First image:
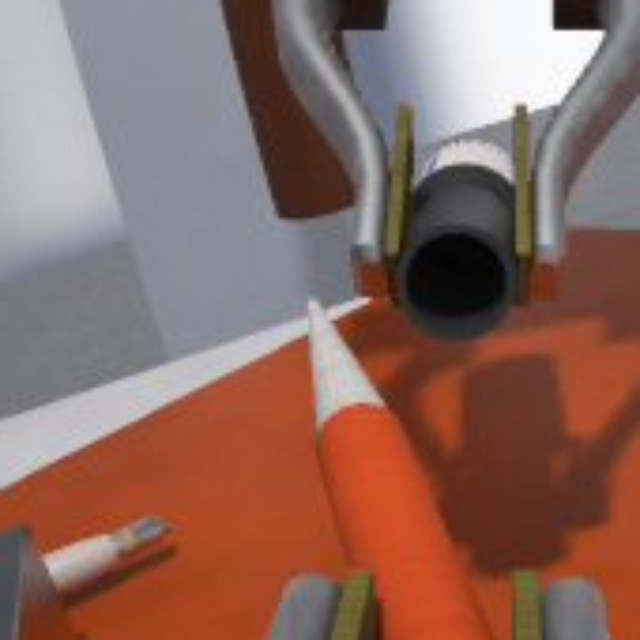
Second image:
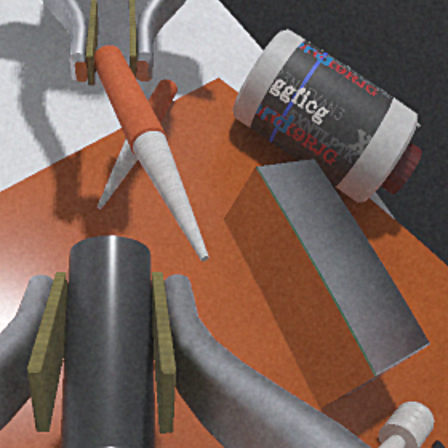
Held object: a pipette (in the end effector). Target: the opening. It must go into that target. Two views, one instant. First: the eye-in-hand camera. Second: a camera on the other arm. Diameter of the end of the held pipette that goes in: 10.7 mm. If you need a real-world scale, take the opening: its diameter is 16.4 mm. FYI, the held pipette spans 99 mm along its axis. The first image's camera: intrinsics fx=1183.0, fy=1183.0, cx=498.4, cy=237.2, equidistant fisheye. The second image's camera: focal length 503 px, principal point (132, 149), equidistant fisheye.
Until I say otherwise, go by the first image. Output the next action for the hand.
Tilt the pipette's tail end 16° left and 10° toward the top of the picture, pivoting on its tip. Move the pipette 23 mm right and 4 mm toward the top of the picture. Then push it straight in.
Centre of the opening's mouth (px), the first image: (456, 283)
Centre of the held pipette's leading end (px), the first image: (313, 305)
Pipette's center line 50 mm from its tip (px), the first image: (366, 459)
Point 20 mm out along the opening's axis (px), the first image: (451, 313)
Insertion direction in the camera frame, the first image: [0.00, -0.18, 0.98]
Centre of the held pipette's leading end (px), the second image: (204, 258)
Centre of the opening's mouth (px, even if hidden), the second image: (110, 255)
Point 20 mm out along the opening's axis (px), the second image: (111, 186)
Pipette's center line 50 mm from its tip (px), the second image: (144, 134)
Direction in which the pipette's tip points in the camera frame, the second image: [0.28, 0.63, -0.72]
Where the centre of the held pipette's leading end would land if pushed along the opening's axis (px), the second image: (205, 260)
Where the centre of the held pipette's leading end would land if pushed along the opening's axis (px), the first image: (313, 305)

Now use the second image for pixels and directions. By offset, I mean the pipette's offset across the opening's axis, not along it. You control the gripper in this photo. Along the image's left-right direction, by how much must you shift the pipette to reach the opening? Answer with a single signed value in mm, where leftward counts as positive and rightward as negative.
+23 mm

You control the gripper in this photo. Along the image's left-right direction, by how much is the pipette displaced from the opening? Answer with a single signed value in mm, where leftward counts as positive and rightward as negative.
-23 mm

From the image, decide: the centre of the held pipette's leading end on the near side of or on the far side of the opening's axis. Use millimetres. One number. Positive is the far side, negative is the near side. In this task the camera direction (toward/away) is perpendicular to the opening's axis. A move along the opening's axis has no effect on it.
5

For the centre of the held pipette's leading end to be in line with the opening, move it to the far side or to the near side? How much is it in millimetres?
Near side, 5 mm
